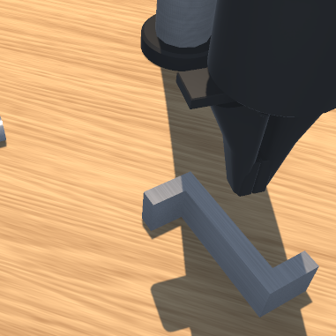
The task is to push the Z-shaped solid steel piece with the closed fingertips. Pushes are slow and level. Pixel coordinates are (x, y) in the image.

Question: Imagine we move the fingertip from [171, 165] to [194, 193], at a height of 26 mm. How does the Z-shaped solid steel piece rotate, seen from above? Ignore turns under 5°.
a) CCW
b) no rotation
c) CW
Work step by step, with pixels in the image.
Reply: In the image, it goes mostly down.
The center of mass is at [223, 240]. Projected to the push's height, it's at [224, 233].
The push's line passes through the center of mass.
Pushing down, through the center of mass, slides it with almost no turn.
Answer: b
